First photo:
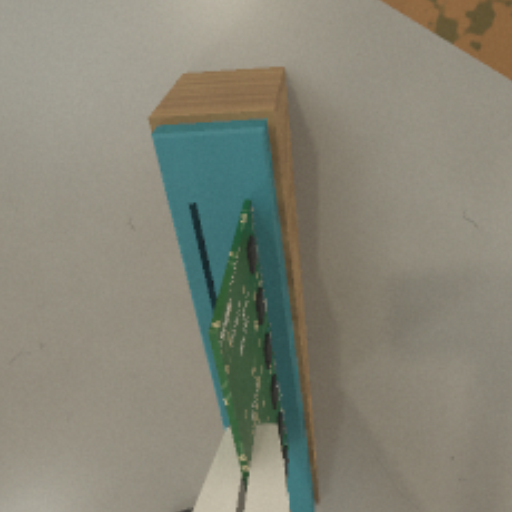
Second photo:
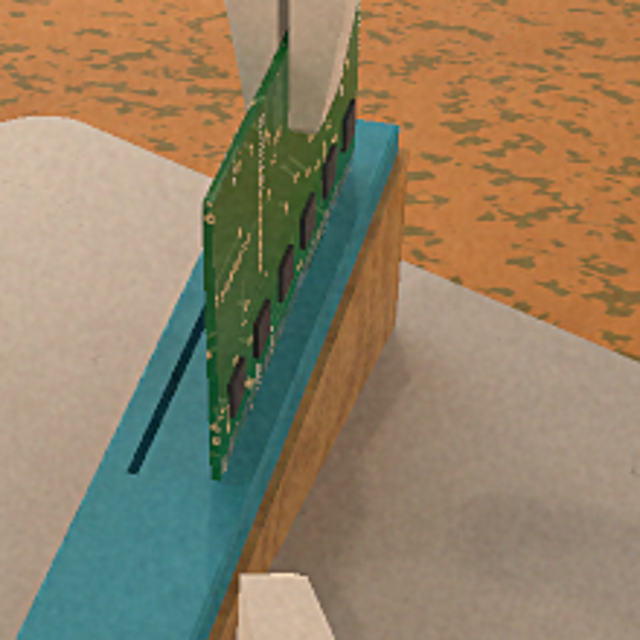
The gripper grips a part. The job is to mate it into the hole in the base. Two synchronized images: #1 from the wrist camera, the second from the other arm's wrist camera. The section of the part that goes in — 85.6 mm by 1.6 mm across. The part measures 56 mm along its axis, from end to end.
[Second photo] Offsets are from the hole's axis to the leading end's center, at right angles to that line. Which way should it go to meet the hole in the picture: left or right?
Left

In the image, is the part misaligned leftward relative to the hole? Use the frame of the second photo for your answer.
No

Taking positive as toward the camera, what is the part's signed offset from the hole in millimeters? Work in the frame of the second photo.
+3 mm

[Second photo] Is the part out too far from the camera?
No

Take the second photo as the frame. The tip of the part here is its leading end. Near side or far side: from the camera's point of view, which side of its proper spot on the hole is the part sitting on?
Near side
